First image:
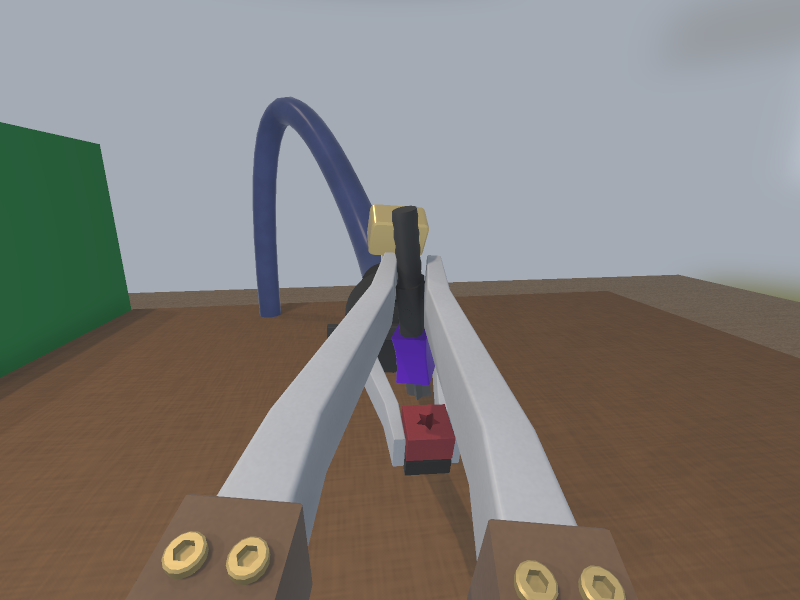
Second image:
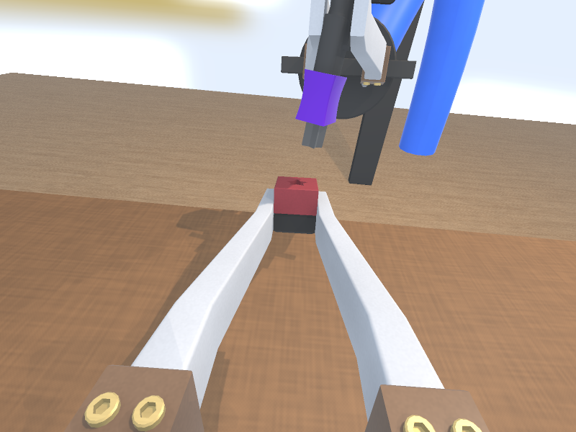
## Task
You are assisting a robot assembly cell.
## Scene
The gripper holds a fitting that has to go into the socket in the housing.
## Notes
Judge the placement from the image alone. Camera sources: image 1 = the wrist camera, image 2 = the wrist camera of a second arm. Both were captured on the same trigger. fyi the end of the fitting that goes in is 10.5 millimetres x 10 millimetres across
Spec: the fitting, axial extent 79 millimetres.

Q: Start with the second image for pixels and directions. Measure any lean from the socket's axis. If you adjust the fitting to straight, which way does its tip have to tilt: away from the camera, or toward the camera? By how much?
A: Toward the camera, 5 degrees

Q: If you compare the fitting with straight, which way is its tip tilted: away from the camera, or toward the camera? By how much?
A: Away from the camera, 5 degrees

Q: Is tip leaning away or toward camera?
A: away

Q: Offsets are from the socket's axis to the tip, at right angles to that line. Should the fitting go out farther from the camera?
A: No

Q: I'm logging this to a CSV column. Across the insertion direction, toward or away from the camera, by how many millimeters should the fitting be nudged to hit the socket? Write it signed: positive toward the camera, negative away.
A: 2

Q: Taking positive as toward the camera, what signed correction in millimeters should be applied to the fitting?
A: +2 mm

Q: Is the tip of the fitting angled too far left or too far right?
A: Too far left

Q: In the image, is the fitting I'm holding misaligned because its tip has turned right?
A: No

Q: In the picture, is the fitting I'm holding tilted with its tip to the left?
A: Yes

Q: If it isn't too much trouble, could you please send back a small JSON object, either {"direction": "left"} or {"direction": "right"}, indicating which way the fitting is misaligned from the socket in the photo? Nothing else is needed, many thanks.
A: {"direction": "right"}

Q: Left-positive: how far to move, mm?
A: 6 mm

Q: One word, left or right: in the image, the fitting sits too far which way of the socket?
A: right
